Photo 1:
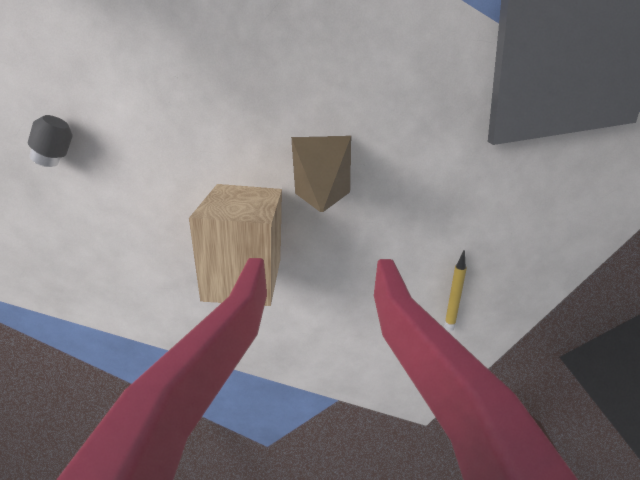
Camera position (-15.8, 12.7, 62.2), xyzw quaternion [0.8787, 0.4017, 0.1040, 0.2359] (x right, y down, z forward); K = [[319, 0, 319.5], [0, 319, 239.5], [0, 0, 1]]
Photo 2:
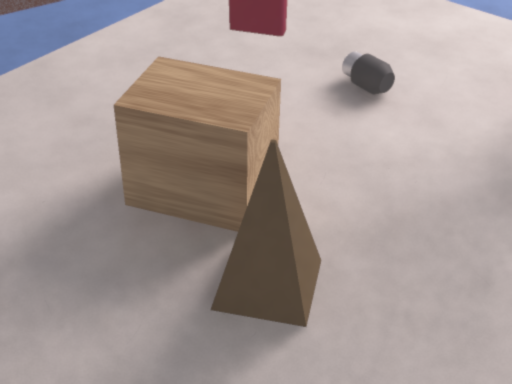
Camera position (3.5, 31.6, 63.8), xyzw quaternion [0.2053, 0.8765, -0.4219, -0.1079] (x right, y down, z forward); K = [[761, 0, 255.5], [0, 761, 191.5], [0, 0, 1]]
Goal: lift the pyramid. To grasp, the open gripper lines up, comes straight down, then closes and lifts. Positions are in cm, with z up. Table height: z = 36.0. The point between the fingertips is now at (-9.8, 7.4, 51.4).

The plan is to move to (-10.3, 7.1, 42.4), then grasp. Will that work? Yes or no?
Yes

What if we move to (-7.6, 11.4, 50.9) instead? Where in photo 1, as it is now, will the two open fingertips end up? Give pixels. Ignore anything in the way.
(372, 251) and (482, 252)

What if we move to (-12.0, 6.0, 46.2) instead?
(232, 209) and (316, 209)

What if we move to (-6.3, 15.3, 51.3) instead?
(475, 223) and (596, 224)

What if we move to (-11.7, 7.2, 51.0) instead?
(230, 245) and (342, 246)

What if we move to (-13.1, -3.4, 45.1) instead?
(130, 275) and (199, 275)

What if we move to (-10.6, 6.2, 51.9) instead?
(228, 288) and (341, 289)

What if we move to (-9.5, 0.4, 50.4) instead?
(178, 339) and (266, 340)

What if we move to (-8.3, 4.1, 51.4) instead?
(238, 334) and (336, 335)
